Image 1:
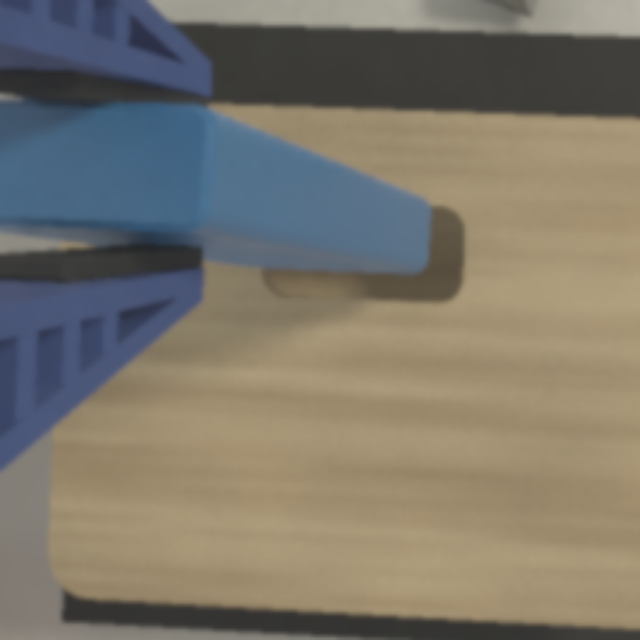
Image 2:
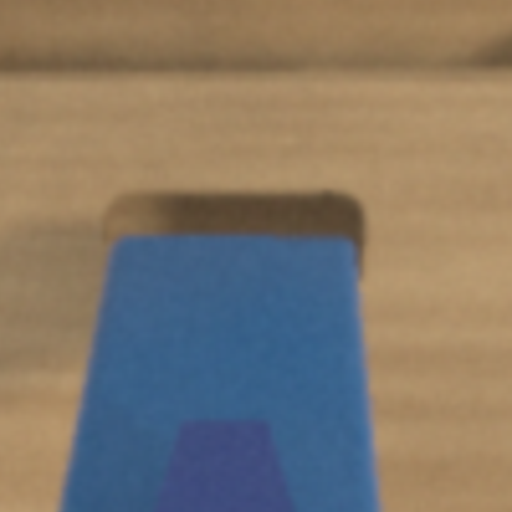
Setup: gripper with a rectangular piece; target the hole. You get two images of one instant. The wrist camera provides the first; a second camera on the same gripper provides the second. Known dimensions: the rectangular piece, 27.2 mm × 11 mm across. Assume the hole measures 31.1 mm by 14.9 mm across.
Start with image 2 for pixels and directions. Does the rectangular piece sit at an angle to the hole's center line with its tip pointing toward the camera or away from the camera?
Away

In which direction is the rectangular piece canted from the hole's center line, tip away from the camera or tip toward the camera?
Away

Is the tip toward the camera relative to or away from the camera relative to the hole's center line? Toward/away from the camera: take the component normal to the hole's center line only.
Toward

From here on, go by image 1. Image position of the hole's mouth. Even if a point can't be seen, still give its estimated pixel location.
(362, 251)

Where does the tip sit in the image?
(336, 231)

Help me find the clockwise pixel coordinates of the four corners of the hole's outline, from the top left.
(263, 198), (466, 206), (462, 305), (260, 296)

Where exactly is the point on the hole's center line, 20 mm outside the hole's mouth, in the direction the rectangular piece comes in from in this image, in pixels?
(320, 257)

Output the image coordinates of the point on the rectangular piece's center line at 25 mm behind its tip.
(270, 215)

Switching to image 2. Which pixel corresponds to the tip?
(232, 279)

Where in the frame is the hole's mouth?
(234, 246)

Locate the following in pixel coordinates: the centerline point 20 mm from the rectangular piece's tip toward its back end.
(228, 363)

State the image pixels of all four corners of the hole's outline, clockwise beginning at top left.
(101, 191), (366, 190), (362, 298), (106, 299)

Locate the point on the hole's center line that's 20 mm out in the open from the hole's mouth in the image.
(235, 338)

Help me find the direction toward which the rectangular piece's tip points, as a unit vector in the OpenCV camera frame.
[0.03, -0.31, 0.95]

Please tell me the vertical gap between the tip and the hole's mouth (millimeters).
13 mm

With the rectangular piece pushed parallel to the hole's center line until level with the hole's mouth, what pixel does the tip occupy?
(232, 221)

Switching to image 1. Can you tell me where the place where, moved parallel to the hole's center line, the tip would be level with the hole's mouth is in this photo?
(362, 229)

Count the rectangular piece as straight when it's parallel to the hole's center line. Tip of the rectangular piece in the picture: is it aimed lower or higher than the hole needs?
lower

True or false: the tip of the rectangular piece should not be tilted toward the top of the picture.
False
